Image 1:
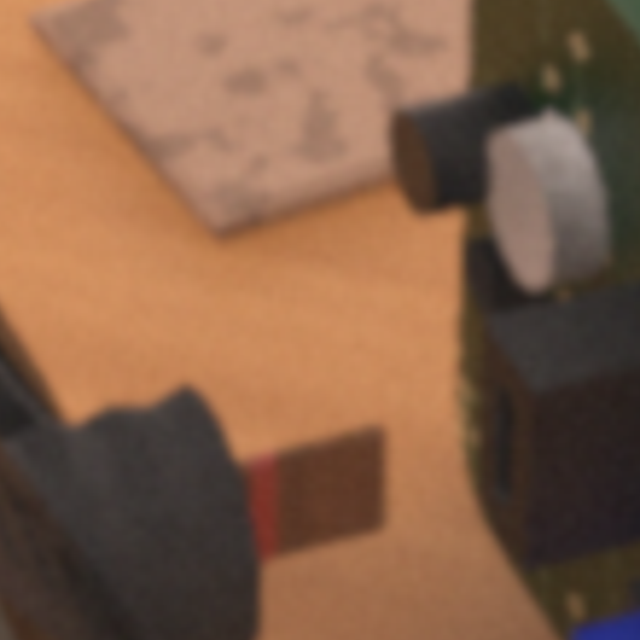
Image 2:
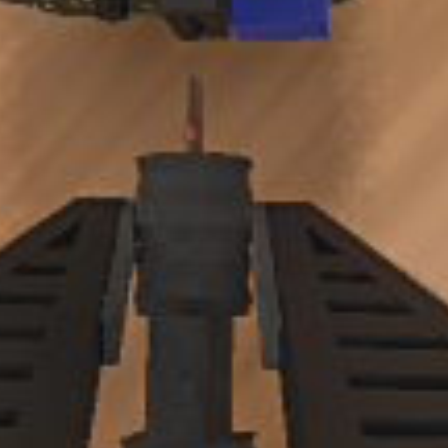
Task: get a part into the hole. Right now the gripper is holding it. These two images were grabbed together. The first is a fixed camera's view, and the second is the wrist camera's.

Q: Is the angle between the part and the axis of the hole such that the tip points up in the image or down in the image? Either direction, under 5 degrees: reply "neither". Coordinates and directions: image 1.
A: neither
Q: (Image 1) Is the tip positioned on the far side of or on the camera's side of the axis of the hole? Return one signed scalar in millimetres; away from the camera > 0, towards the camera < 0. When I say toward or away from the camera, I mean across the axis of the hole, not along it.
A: 0
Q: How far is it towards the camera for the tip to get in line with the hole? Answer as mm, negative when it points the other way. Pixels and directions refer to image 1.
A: 0
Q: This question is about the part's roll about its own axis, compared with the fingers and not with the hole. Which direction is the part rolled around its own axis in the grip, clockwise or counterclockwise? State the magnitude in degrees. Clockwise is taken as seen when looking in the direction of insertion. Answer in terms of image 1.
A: 11 degrees counterclockwise
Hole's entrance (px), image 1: (503, 446)
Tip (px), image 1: (382, 476)
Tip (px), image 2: (195, 82)
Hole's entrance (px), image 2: (196, 25)
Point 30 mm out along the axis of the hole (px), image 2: (190, 331)
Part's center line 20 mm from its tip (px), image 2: (193, 286)
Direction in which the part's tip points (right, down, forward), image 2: [0.01, -0.98, 0.17]
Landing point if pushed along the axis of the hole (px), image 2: (196, 25)
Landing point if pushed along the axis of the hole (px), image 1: (503, 445)
